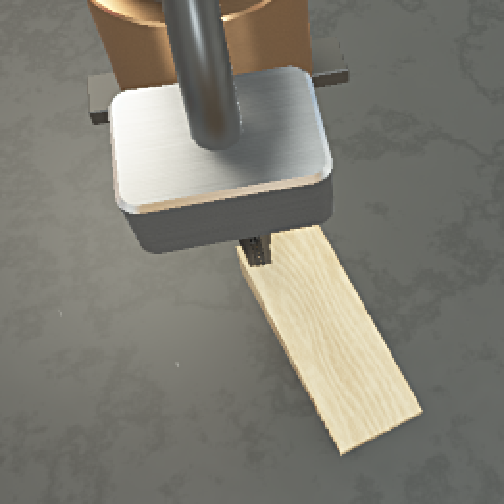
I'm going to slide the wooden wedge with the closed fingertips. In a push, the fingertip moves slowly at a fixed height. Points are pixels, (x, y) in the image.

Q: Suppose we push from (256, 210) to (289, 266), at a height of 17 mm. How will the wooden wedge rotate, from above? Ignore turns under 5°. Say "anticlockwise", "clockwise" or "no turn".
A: no turn
